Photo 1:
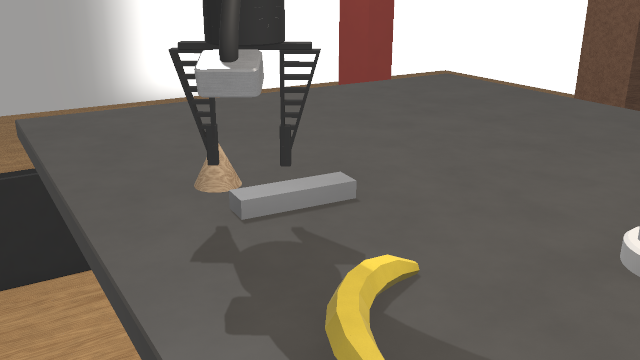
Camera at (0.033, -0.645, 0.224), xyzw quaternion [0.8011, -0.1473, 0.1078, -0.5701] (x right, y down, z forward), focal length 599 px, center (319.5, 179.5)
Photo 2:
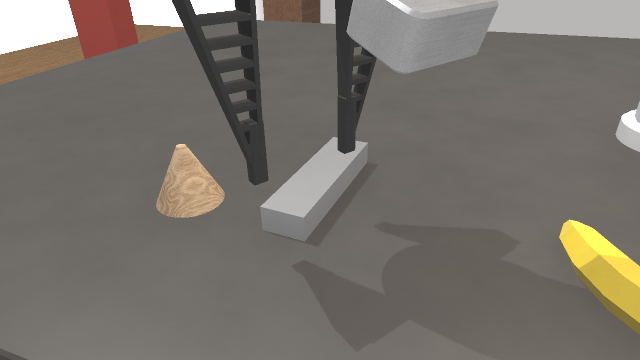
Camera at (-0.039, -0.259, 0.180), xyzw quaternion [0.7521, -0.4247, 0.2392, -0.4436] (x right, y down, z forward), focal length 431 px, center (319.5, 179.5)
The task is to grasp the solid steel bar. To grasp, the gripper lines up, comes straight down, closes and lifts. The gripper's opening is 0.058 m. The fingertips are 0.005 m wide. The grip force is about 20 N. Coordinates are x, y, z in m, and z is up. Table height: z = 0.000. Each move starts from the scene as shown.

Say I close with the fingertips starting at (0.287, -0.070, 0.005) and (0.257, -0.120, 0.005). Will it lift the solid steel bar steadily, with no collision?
No

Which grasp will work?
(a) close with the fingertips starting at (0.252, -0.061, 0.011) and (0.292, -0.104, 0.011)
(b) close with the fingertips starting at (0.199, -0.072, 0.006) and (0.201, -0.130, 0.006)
(b)

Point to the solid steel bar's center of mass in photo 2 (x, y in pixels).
(321, 181)

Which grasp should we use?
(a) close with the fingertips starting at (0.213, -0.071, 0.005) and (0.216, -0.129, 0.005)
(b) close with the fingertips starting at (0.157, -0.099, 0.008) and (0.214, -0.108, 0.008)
(a)

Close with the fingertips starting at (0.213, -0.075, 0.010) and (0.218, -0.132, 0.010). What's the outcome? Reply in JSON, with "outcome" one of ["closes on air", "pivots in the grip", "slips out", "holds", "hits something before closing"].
{"outcome": "holds"}
